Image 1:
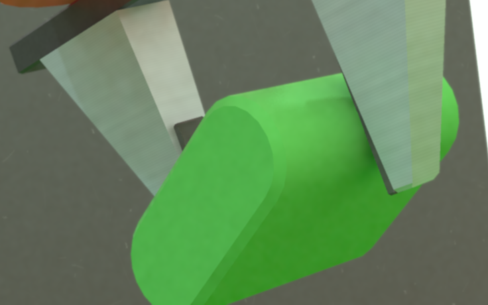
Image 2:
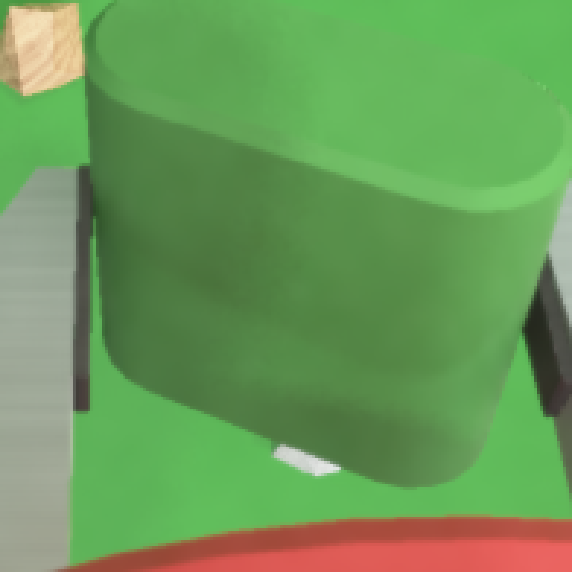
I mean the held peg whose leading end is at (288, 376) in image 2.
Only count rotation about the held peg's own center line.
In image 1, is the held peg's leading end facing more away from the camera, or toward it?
Toward

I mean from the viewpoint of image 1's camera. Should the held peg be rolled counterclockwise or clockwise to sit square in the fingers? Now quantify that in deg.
Clockwise, 26°

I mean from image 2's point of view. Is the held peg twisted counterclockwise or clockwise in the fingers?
Clockwise

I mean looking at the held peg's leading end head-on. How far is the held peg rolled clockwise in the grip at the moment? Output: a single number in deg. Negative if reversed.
-26

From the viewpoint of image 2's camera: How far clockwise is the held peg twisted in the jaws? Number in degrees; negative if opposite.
26
